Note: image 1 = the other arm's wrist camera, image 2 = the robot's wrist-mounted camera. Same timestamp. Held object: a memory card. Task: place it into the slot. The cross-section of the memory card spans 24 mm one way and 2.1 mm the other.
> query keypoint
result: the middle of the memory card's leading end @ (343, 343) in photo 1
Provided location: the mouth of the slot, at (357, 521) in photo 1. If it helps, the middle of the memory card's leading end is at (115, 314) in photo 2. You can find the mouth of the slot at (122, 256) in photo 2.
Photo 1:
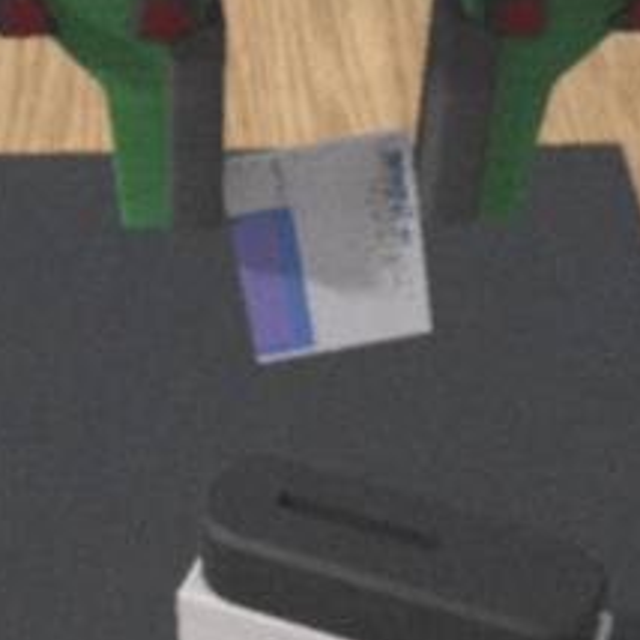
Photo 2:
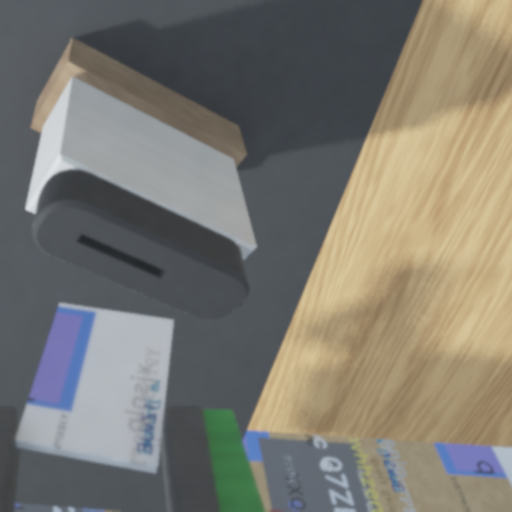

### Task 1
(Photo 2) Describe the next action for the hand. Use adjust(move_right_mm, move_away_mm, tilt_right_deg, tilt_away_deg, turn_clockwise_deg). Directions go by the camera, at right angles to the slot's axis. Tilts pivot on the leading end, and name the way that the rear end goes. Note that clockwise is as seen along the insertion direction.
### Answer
adjust(1.3, 8.7, 8, 1, 28)
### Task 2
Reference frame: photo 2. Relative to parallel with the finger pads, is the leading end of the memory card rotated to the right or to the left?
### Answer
right
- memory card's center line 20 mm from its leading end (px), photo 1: (325, 225)
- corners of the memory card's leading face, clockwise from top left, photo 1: (257, 353), (428, 322), (431, 332), (258, 363)
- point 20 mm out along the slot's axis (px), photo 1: (361, 420)
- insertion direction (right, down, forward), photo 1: [-0.02, 0.70, 0.71]
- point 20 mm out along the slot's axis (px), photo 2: (121, 317)
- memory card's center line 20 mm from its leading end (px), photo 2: (98, 395)
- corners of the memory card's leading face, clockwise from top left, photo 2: (59, 302), (173, 319), (172, 326), (60, 309)
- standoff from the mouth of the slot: 26.7 mm
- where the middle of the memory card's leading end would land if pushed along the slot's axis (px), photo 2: (117, 230)
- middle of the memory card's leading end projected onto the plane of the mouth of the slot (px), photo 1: (338, 480)
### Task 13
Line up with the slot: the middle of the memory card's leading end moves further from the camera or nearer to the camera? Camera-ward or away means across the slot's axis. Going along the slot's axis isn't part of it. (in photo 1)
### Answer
nearer
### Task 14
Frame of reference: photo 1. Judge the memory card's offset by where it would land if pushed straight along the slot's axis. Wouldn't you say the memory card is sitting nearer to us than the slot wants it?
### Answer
No
